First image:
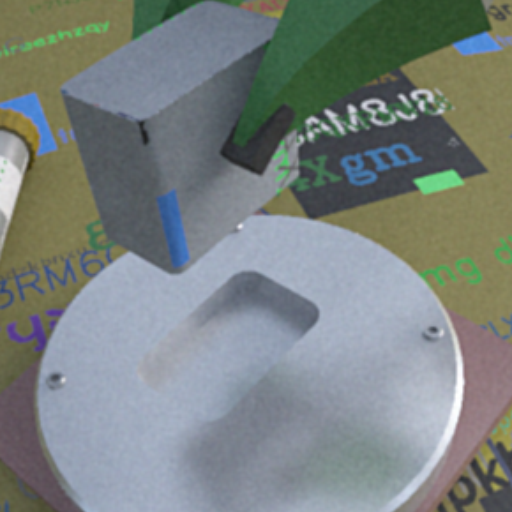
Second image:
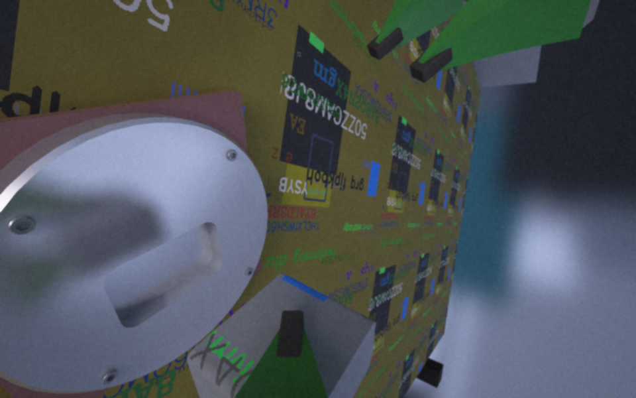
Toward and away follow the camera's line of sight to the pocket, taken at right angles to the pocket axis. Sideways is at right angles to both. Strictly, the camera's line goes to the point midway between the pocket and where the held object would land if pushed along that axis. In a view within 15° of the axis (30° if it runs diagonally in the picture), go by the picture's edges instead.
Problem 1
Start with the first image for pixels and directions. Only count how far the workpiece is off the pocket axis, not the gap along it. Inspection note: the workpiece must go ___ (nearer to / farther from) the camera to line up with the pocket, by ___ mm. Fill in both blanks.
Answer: Nearer to, 2.0 mm
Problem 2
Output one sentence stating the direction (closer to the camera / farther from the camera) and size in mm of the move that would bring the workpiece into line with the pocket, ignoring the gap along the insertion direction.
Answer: Move it 2.0 mm closer to the camera.
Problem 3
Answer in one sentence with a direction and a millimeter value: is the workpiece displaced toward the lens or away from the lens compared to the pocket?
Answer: It is displaced 2.0 mm away from the lens.
